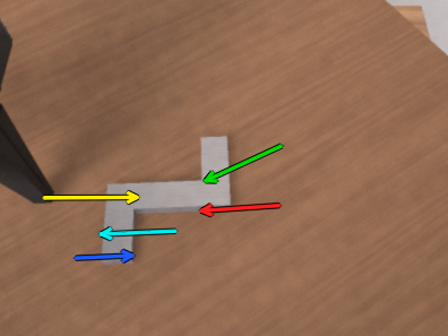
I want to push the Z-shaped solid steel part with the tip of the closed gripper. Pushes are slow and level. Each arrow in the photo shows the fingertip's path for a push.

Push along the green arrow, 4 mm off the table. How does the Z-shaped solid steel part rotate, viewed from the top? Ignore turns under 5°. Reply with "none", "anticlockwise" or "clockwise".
none
